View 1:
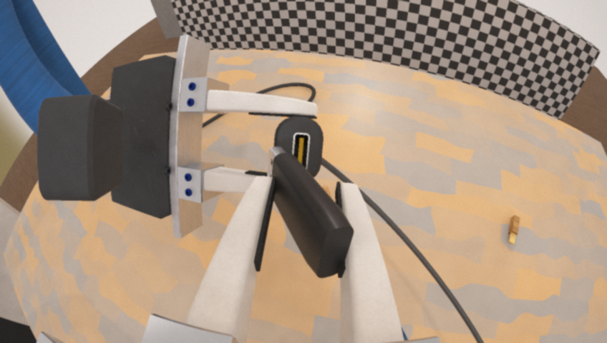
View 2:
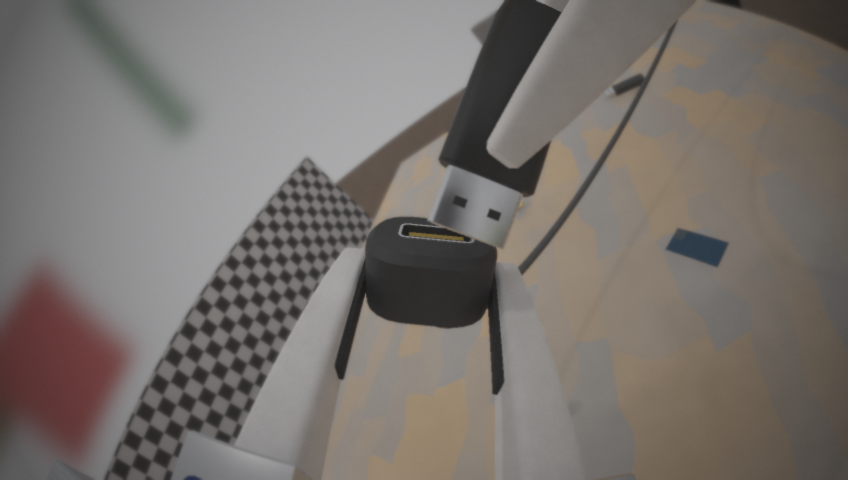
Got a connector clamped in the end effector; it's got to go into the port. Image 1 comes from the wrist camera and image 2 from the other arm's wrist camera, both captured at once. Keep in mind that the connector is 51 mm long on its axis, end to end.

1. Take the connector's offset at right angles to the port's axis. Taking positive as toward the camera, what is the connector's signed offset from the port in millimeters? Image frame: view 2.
+9.5 mm
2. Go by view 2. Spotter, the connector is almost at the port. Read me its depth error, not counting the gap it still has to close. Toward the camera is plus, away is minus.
+9.5 mm
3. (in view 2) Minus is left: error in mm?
5.5 mm
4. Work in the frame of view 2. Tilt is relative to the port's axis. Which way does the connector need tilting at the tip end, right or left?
Right
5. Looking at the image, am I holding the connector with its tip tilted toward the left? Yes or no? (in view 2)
Yes
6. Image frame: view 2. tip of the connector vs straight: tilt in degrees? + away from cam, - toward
-26°
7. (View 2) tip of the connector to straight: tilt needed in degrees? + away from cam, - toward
+26°
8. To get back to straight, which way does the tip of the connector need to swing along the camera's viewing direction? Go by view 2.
Away from the camera
